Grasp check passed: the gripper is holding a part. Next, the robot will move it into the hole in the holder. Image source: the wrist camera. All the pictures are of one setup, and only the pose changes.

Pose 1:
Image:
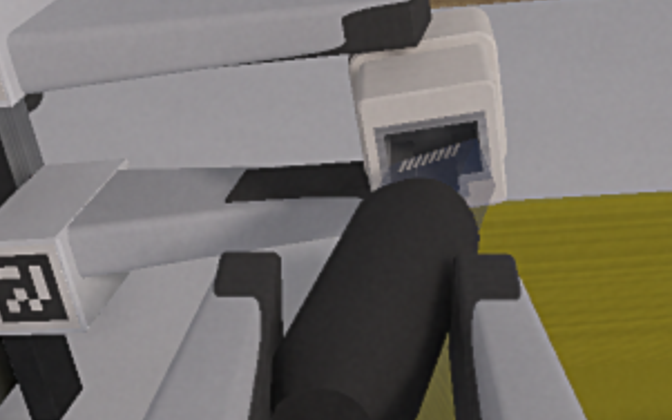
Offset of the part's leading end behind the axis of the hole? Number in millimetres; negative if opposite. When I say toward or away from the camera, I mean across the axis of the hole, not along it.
-1.2

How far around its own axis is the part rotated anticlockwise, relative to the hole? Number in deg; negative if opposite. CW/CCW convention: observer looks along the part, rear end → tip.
+14.5

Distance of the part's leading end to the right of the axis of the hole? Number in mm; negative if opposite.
+0.9

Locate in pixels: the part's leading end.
(442, 174)

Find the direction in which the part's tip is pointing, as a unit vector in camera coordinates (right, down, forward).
[0.28, -0.54, 0.79]

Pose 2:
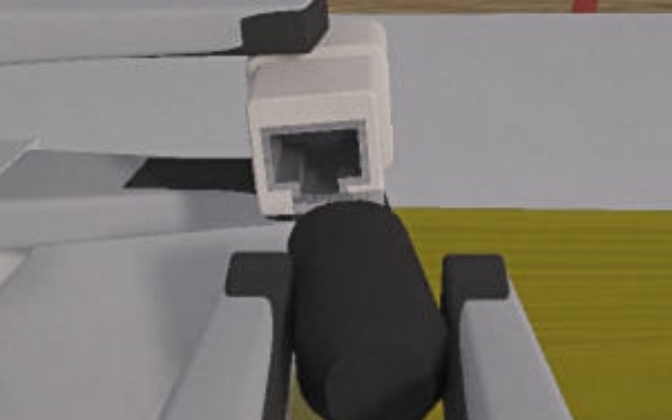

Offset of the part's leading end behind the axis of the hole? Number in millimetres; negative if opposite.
+1.3

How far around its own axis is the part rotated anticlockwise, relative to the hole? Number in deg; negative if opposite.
-1.0

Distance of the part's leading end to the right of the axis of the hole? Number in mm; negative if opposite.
+3.8

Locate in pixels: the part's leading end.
(339, 218)

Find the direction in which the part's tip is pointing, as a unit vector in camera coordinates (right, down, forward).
[-0.05, -0.38, 0.92]

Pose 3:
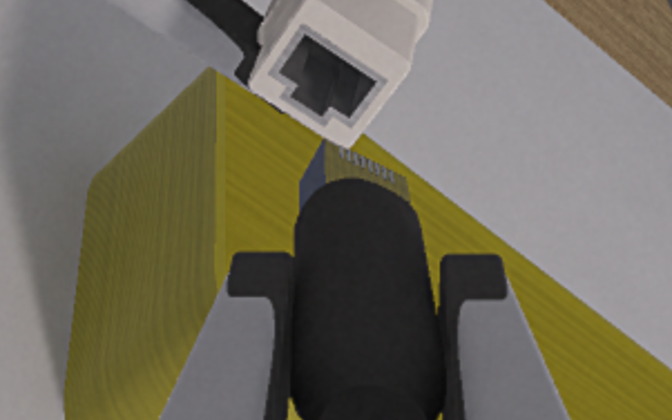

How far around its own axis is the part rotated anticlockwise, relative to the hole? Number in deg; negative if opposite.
+5.4

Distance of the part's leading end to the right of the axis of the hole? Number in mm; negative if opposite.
+6.7

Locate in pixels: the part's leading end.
(352, 178)

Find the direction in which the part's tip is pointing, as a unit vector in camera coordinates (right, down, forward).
[-0.01, -0.53, 0.85]

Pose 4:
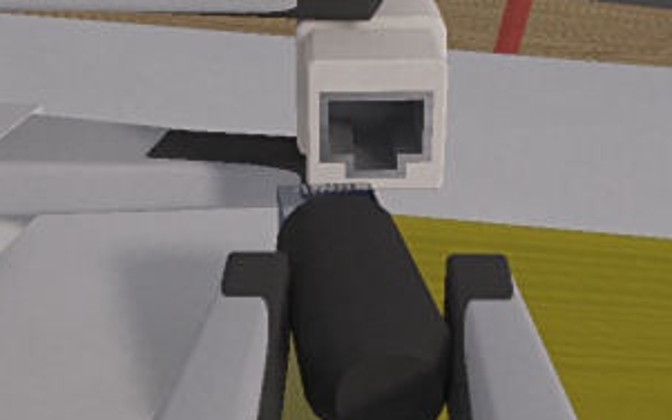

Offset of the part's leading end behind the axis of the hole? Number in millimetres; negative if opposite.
+7.5

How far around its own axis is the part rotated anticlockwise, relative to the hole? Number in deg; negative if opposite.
0.0

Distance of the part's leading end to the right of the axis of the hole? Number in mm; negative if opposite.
-7.6

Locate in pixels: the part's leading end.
(323, 208)

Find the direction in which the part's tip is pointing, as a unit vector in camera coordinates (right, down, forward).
[-0.10, -0.42, 0.90]

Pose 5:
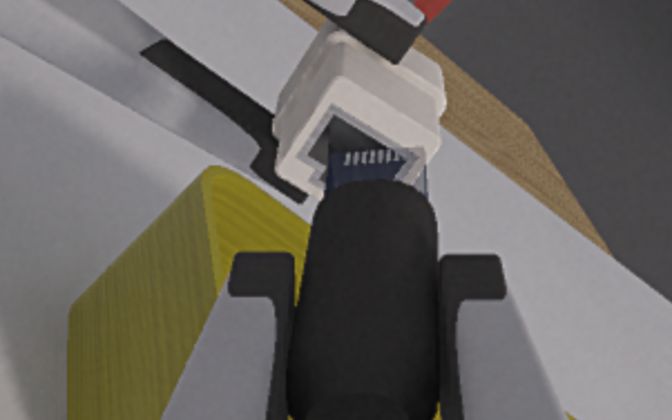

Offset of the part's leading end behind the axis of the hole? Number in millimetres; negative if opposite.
-5.4

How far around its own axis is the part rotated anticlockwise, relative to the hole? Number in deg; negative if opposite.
+38.9

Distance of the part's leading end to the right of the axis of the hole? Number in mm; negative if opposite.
+3.0

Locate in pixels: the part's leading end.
(379, 173)

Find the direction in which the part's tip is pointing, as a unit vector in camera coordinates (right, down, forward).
[0.08, -0.55, 0.83]

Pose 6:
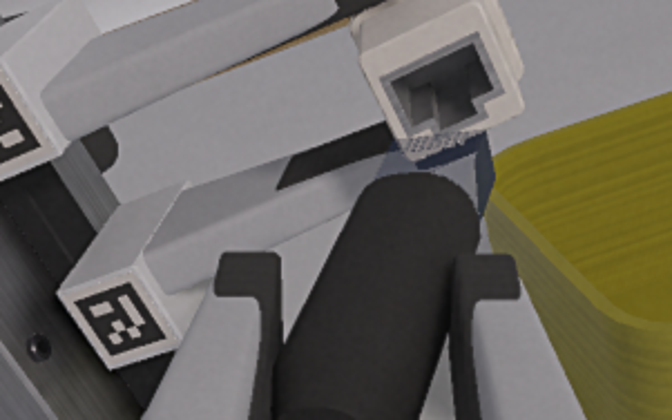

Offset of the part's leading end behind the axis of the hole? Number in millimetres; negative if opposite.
+2.3

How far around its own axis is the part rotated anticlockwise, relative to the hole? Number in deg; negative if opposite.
-12.4

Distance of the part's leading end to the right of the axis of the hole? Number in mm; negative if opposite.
-0.8

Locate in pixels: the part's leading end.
(445, 157)

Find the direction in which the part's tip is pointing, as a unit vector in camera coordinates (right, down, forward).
[0.28, -0.60, 0.75]

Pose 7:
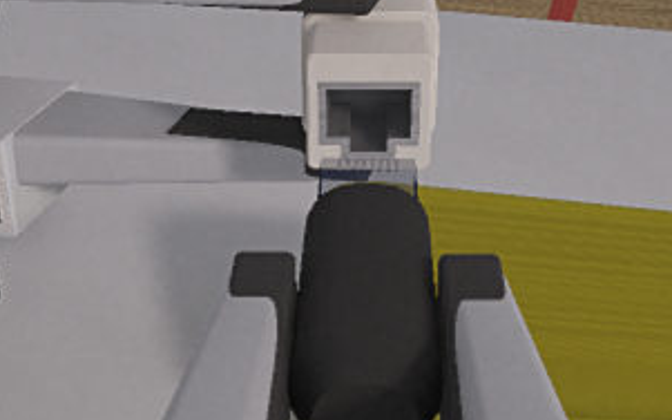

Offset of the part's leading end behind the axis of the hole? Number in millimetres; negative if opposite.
0.0

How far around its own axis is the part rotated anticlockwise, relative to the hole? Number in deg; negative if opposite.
0.0

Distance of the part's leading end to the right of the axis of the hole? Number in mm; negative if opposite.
0.0

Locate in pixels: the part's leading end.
(367, 182)

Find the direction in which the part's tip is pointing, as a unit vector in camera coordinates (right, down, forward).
[0.04, -0.52, 0.86]

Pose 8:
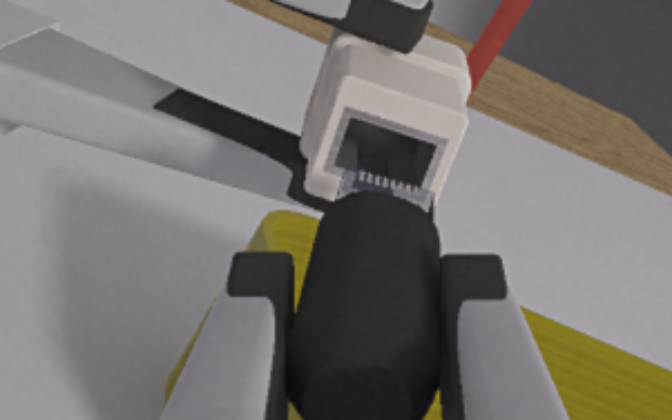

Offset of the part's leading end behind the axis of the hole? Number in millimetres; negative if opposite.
+2.0

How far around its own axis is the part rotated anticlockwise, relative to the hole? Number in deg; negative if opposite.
+3.2

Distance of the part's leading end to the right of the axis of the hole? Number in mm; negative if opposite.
-0.5

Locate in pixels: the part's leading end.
(382, 202)

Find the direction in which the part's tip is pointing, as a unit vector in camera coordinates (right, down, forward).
[0.09, -0.44, 0.89]
